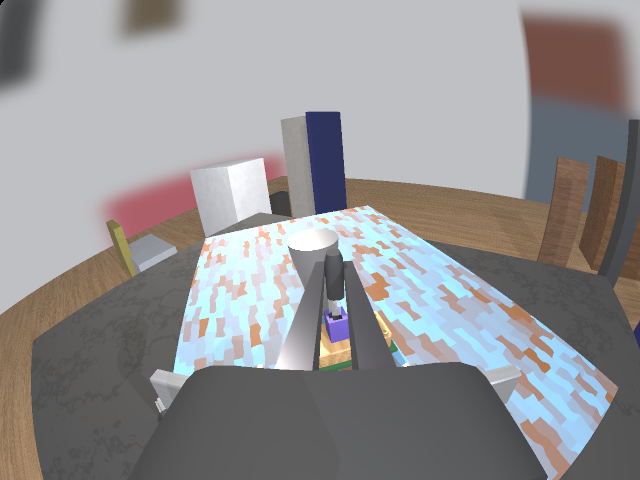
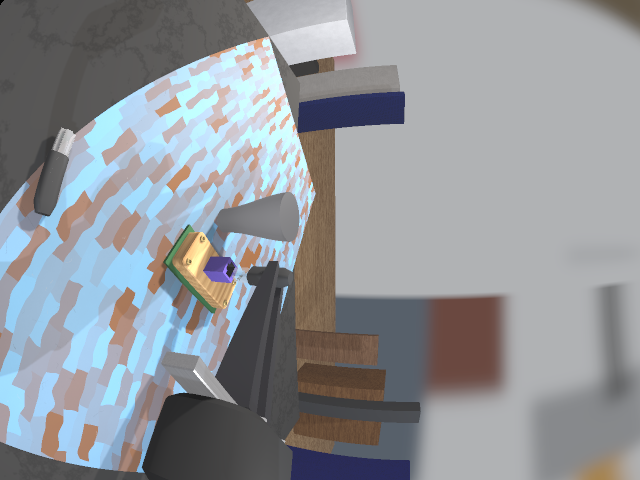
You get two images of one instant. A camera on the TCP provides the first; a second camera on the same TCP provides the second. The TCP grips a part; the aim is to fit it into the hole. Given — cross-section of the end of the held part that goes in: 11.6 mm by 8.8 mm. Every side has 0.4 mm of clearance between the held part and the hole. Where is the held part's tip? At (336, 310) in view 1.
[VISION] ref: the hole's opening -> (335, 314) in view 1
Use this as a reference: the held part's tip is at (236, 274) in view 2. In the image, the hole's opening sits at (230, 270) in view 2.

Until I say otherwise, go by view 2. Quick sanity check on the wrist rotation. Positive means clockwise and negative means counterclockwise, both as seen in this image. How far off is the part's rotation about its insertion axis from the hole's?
16°

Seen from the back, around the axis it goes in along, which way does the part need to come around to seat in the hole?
Counterclockwise

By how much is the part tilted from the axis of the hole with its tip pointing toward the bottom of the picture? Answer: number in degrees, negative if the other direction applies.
-1

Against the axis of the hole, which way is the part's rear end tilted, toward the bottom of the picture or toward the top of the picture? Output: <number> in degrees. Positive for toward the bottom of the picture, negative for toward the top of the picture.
1

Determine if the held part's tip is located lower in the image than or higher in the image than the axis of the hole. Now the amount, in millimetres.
lower, 3 mm

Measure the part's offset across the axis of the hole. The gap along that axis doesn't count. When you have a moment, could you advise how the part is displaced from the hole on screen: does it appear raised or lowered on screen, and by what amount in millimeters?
Lowered, 3 mm

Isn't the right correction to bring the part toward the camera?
No

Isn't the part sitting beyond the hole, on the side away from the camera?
No
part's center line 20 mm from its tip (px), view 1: (335, 288)
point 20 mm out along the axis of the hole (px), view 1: (333, 294)
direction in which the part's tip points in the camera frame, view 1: [0.05, 0.90, 0.43]
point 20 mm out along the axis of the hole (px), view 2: (250, 271)
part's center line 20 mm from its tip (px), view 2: (256, 276)
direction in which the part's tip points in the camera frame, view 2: [-0.97, -0.01, 0.22]
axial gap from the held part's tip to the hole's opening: 8 mm
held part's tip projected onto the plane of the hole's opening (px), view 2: (228, 274)
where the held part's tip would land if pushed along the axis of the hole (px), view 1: (337, 318)
